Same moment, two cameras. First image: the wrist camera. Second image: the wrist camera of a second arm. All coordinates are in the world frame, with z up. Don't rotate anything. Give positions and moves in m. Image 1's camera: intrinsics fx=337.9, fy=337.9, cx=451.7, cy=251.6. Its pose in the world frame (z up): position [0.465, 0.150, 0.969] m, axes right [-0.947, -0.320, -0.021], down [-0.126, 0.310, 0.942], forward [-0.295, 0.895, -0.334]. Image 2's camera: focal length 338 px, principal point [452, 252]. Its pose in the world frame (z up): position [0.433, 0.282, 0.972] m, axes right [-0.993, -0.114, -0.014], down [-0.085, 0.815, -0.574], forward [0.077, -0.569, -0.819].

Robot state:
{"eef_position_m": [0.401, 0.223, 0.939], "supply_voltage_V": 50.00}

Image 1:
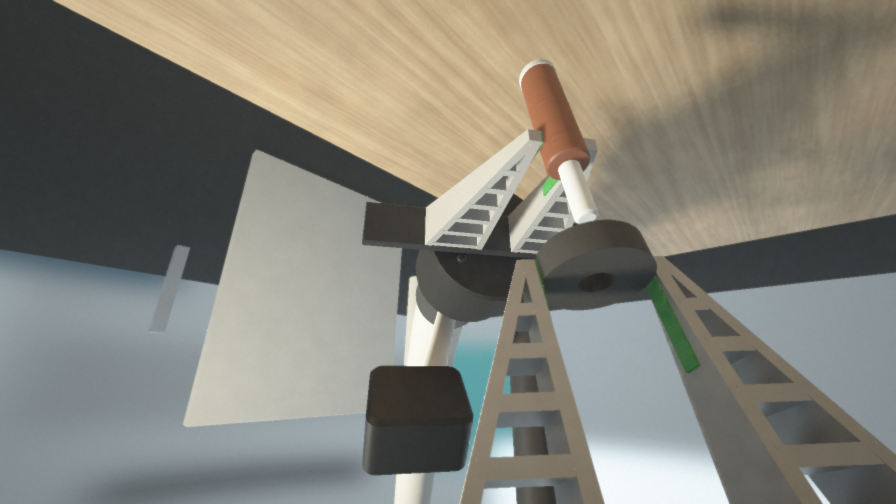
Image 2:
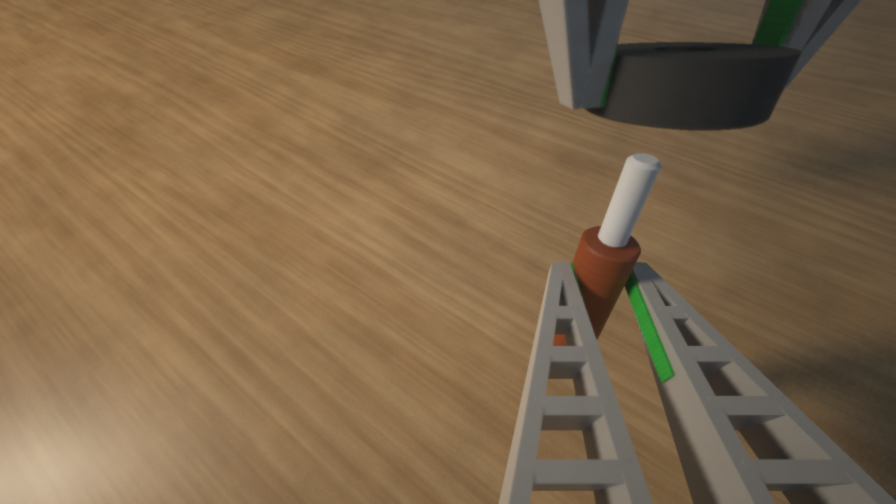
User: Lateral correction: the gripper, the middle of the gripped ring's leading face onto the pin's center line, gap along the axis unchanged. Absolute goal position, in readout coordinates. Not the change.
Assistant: [0.399, 0.220, 0.938]
